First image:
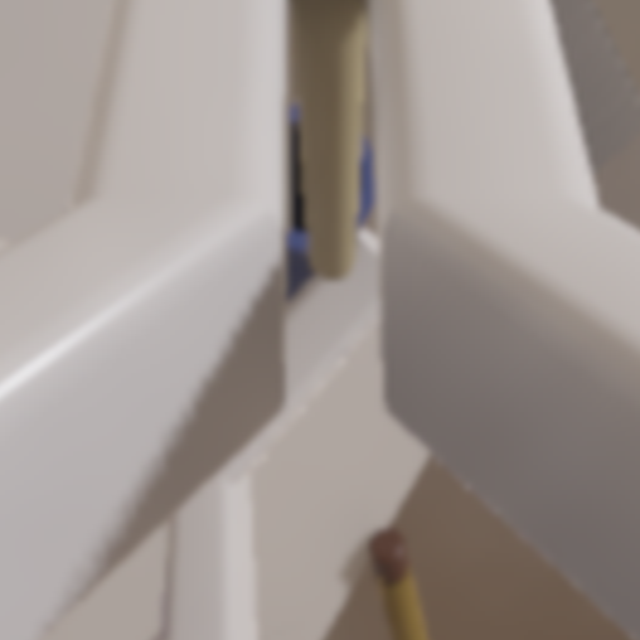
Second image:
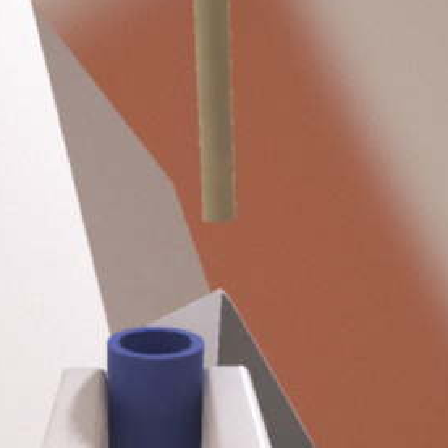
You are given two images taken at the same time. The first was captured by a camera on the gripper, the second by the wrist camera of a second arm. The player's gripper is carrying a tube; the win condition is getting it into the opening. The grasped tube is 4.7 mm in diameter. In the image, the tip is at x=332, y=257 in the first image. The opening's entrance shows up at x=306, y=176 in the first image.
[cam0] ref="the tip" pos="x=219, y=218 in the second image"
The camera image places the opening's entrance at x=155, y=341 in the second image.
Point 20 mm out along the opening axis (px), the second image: x=156, y=222

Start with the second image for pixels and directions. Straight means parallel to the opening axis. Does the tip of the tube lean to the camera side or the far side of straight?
It leans to the far side, by 3.2°.

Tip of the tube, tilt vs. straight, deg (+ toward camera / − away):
-3.2°
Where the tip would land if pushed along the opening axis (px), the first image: x=315, y=286
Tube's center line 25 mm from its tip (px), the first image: x=331, y=213
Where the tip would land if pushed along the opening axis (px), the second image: x=214, y=358

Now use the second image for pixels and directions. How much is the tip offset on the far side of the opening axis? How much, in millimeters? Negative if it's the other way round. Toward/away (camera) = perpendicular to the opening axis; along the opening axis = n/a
-7.2

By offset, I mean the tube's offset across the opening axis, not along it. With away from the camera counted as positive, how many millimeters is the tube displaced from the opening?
-7.2 mm

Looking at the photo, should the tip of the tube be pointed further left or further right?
It should be pointed further left.
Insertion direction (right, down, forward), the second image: [0.00, 0.96, 0.29]
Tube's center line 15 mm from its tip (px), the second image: x=215, y=114

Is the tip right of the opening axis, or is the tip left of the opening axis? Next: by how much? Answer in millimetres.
9.6 mm right

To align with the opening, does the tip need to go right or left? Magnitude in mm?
9.6 mm left
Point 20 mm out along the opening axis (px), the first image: x=320, y=142
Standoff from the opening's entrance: 22.0 mm

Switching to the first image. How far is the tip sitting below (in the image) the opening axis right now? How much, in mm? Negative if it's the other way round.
12.0

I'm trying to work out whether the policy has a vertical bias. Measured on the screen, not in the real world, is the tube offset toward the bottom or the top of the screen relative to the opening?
Bottom

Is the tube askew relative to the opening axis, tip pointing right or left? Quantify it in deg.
5.0° right

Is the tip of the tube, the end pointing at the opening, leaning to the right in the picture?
Yes

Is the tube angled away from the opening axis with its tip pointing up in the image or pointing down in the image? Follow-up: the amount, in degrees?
1.0° down

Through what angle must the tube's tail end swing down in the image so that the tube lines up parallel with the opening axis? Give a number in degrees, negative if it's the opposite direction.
1.0
